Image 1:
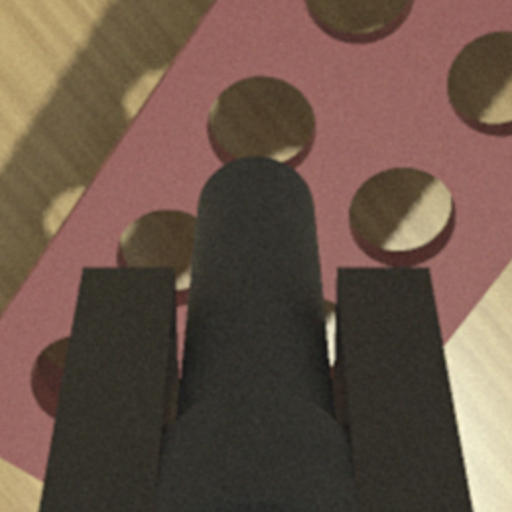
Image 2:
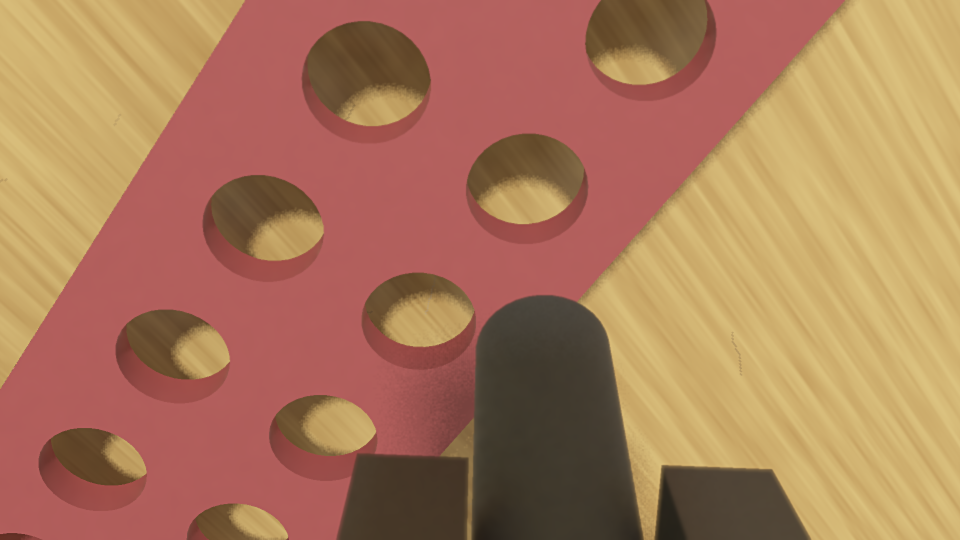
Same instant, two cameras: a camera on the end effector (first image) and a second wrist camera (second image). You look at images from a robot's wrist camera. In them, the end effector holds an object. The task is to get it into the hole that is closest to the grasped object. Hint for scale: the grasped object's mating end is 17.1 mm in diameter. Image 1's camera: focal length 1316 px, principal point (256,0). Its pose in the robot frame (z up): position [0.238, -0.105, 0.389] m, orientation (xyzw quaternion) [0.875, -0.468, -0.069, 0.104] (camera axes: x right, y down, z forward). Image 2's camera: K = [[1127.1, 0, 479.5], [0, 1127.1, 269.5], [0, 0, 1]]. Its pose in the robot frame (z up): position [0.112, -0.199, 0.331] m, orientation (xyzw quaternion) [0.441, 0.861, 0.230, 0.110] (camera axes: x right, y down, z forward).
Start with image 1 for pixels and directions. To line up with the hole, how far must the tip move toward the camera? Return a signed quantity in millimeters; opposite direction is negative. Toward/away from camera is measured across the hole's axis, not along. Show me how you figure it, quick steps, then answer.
Image 1: tip at (255,207), hole at (261,128)
Image 2: tip at (542,348), hole at (527,190)
Let g be the gap along the axis, d the offset away from image 1's camera, and s the offset to the right in image 1
s ≈ -0.2 mm
In image 1 it looks 11.6 mm out along the axis: 0.34 g + 0.94 d = 11.6
In image 2 it looks 20.3 mm out along the axis: 0.43 g - 0.88 d - 0.2 s = 20.3
Solving: g = 41.6 mm, d = -2.7 mm
Final answer: -2.7

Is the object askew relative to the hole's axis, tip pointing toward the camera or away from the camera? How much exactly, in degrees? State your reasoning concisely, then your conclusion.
If it were straight, the object would be seen about 23° from end-on
It's seen about 24° from end-on
Its back end leans 24 - 23 = 1° away from the camera, so its tip points toward the camera
Final answer: 1° toward

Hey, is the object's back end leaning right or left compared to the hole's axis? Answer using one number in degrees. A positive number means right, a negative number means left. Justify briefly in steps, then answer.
Tip at (255,207)
50 mm back along its center line: (255,398)
If it were straight, that would be at (245,389)
The difference has a component of 11.2 px right
At about 9.12 px/mm, that's 11.2 / 9.12 = 1.2 mm
Its back end leans asin(1.2 / 50) = 1° that way, so its tip points left
Final answer: 1
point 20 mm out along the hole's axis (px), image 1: (259,170)
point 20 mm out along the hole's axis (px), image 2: (534,250)
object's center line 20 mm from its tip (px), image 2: (549,444)
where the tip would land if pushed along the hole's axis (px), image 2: (526,205)
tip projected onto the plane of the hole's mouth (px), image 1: (261,114)
